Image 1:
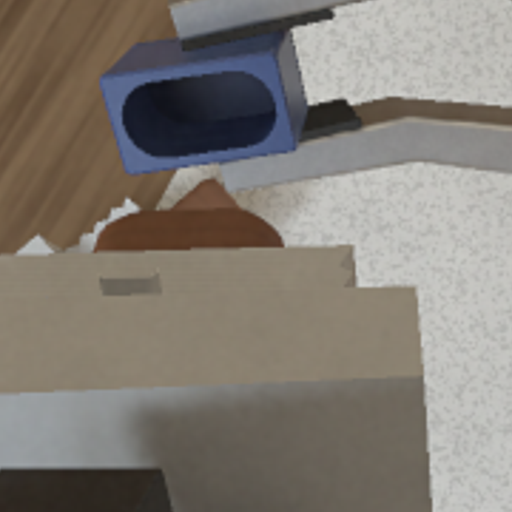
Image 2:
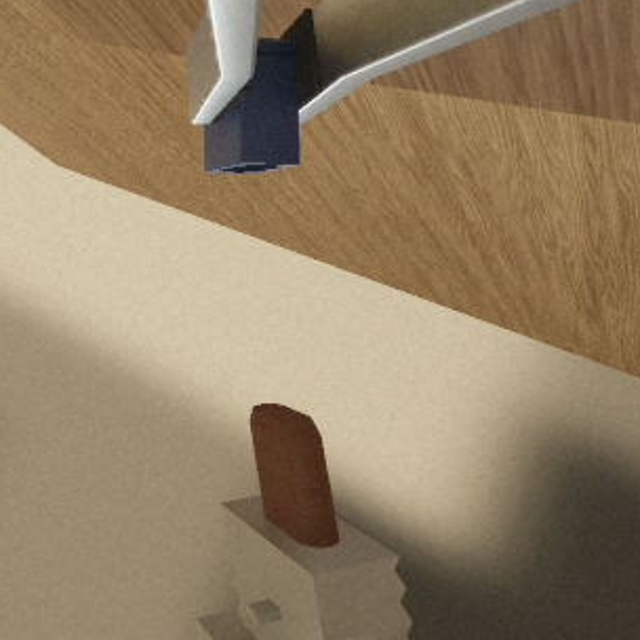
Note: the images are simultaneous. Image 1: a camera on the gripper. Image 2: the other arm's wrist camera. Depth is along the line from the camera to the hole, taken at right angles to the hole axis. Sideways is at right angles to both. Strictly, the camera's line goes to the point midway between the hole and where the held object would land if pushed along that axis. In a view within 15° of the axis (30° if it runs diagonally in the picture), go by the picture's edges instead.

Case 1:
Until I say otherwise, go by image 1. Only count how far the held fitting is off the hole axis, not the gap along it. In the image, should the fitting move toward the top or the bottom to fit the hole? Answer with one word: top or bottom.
top
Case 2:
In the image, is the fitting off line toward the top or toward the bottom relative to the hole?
Toward the bottom
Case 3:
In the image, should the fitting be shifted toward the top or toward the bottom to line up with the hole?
Toward the top
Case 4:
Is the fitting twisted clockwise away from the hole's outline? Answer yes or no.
Yes
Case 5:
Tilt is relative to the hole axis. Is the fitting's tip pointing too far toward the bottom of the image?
No
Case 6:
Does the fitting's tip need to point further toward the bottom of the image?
Yes
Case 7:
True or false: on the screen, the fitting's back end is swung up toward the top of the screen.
False
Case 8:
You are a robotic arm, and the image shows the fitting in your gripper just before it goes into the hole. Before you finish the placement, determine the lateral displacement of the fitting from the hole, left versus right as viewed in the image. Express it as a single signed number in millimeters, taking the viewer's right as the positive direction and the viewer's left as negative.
+5.3 mm
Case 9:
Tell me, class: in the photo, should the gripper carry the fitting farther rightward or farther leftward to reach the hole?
It should carry it farther leftward.
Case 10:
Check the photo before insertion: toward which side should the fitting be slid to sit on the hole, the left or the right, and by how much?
The left, 5.3 mm
